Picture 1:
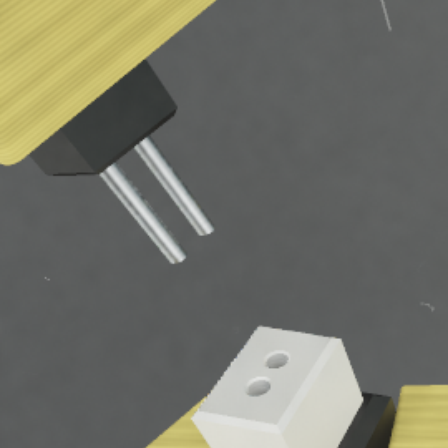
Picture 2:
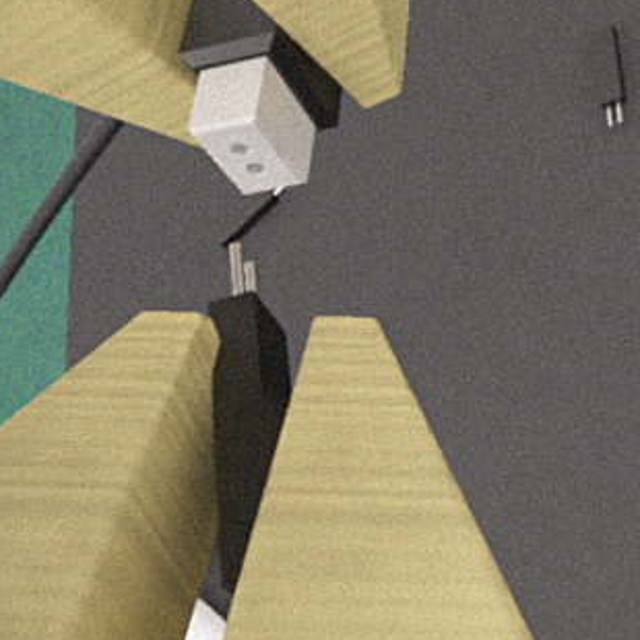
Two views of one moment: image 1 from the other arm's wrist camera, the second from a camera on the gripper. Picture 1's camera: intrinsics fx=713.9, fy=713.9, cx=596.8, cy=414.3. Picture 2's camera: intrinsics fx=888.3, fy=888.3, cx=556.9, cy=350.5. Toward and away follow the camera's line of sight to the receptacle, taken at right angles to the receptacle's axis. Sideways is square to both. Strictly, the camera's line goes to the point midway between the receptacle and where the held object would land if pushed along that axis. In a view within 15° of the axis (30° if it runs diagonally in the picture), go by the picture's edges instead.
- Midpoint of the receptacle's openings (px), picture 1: [267, 372]
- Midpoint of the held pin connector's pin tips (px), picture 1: [193, 243]
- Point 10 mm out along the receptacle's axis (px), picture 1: [206, 252]
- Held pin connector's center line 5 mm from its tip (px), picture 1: [132, 164]
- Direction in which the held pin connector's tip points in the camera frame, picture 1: [0.22, 0.65, 0.73]
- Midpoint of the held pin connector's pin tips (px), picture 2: [243, 256]
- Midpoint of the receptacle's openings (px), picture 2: [248, 160]
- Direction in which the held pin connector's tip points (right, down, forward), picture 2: [-0.24, -0.81, 0.53]
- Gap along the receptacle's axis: 10 mm
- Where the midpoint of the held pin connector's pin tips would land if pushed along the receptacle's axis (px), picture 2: [261, 160]
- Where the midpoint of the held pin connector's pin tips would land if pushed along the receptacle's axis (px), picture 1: [257, 366]

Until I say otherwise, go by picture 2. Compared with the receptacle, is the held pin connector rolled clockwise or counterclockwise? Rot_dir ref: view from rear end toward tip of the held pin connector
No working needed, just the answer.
Clockwise

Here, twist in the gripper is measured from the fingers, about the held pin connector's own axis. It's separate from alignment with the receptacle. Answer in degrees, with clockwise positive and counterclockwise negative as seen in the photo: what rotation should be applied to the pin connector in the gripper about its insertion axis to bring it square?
+9°

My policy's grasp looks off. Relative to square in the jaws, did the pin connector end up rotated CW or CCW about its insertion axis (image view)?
CCW

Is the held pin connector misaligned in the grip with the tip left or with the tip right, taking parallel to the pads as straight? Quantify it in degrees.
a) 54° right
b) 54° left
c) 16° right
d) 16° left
d

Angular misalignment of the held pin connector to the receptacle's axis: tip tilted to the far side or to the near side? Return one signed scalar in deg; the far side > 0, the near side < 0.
8

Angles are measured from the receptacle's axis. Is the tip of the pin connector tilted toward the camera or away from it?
away

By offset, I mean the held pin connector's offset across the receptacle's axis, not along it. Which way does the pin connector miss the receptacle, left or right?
right

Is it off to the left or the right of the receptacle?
right

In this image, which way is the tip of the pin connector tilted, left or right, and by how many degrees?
Left, 10 degrees

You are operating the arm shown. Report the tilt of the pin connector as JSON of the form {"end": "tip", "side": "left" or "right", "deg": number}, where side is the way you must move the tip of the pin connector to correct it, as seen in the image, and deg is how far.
{"end": "tip", "side": "right", "deg": 10}
